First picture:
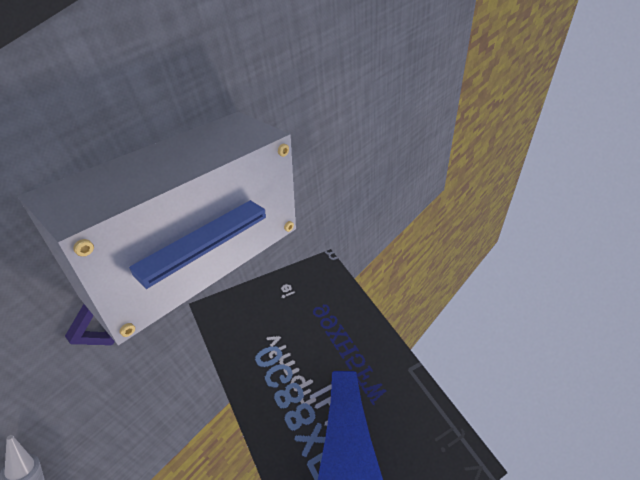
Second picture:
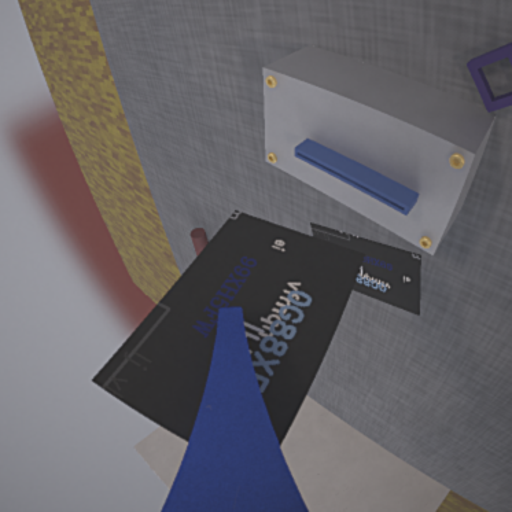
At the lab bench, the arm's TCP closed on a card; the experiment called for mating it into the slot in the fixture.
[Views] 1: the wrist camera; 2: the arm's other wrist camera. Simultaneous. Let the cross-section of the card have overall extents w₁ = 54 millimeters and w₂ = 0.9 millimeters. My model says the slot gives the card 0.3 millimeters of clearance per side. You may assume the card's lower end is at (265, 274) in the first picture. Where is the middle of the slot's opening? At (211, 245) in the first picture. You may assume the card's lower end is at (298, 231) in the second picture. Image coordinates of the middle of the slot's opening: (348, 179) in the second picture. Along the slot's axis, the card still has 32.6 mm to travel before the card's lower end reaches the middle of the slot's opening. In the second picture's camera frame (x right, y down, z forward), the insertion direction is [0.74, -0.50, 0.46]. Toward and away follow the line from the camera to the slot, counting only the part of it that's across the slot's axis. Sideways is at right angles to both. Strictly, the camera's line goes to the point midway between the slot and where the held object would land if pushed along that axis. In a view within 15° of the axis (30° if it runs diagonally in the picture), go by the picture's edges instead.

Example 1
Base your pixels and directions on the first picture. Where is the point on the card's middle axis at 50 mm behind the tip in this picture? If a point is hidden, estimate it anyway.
(340, 398)
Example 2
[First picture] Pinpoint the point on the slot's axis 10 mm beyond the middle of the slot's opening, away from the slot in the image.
(226, 257)
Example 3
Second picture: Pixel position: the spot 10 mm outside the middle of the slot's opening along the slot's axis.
(335, 191)
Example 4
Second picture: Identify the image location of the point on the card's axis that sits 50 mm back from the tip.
(236, 333)
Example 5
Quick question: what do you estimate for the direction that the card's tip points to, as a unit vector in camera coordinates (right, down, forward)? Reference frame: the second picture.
[0.51, -0.53, 0.68]
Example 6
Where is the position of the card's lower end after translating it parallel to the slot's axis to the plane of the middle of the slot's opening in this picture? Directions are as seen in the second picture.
(345, 188)
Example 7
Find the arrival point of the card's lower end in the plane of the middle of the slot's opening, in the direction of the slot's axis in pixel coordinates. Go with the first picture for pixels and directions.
(210, 234)
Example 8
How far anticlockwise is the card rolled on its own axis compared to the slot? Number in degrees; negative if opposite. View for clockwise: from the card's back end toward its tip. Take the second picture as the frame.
0.0
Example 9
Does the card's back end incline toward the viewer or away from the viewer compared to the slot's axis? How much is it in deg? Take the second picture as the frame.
Toward, 13.1°
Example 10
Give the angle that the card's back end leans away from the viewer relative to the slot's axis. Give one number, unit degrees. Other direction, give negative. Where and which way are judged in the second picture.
-13.1
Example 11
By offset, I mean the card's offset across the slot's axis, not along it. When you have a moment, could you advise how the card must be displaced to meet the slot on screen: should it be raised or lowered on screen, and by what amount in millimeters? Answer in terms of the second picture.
Raised, 1.8 mm
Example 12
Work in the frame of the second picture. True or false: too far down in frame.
True
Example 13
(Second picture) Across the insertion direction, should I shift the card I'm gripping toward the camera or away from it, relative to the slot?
I should shift it toward the camera.
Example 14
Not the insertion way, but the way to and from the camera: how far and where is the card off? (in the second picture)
5.2 mm too far from the camera
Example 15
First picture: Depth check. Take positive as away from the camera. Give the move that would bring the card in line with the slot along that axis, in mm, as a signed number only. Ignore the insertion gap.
+4.4
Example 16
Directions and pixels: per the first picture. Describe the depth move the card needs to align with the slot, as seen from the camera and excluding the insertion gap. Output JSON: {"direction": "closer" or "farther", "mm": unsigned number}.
{"direction": "farther", "mm": 4.4}
